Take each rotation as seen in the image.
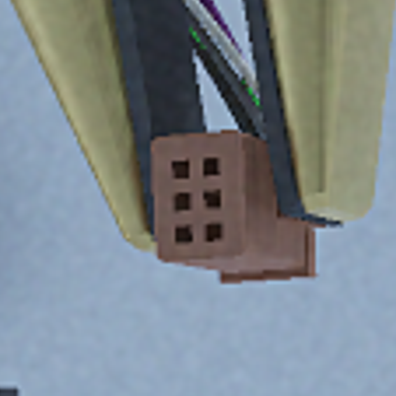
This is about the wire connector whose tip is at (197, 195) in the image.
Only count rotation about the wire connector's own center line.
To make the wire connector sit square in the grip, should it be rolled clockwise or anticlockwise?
Anticlockwise
